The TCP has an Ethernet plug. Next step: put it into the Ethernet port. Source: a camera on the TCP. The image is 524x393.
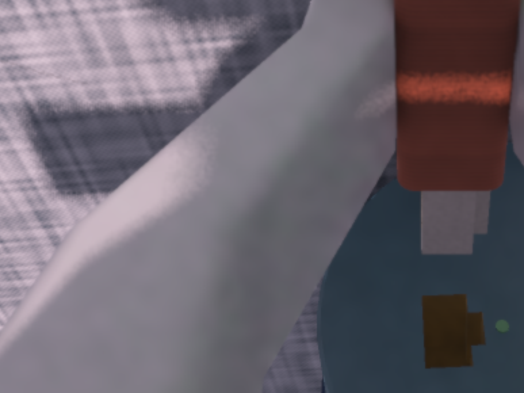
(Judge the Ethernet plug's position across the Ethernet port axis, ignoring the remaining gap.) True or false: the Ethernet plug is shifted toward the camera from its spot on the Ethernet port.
False
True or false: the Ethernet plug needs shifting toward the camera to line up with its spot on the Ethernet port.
True
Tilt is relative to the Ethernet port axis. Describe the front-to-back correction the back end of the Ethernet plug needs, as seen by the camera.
Leaning toward the camera
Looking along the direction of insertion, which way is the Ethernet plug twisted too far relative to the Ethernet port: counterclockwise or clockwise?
clockwise
